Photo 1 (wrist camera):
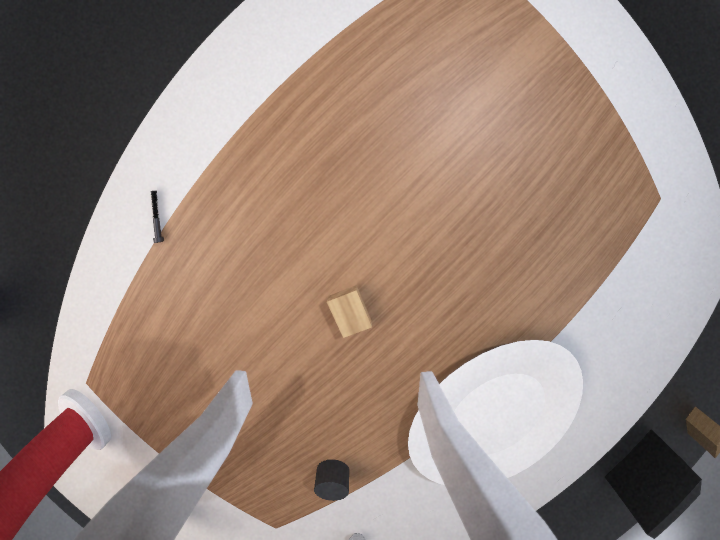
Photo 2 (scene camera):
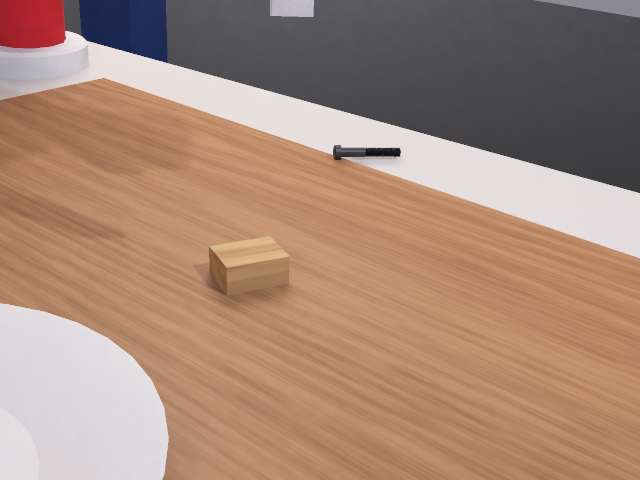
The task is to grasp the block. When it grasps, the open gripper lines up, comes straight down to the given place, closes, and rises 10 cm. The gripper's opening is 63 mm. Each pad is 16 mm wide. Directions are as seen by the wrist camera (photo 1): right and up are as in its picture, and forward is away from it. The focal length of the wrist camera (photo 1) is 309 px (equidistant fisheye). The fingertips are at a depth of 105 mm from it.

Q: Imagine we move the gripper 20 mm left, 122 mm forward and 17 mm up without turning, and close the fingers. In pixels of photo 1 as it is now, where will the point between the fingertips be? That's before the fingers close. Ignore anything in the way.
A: (319, 306)

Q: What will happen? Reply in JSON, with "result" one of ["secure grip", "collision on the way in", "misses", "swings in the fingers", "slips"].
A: {"result": "collision on the way in"}

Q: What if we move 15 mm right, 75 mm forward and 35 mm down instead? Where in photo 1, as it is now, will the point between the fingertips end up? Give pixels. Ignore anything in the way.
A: (368, 397)

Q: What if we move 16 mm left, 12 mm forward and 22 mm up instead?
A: (292, 327)

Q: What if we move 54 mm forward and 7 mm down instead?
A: (341, 365)

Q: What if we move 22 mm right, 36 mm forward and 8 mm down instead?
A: (385, 379)

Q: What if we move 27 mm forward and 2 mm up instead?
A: (337, 364)

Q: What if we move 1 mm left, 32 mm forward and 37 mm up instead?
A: (334, 286)

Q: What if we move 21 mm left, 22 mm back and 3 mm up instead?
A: (256, 405)

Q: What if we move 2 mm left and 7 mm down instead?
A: (326, 410)
